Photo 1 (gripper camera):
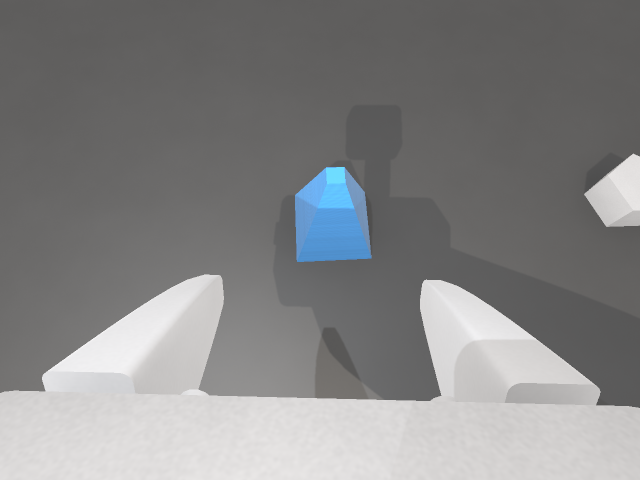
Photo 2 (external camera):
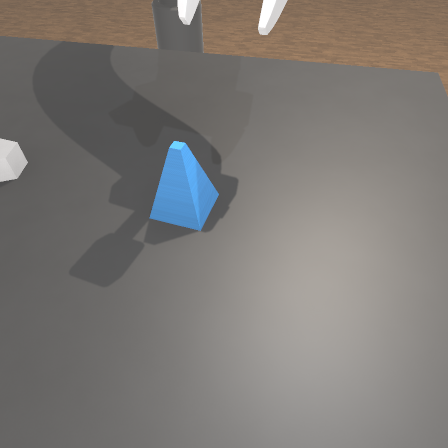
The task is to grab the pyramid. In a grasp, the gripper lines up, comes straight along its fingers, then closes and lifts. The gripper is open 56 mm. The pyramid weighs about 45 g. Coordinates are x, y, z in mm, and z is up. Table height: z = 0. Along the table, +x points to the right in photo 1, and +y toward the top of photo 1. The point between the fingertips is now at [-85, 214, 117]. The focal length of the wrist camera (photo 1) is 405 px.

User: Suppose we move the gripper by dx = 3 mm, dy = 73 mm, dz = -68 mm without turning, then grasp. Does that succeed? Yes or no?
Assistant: Yes
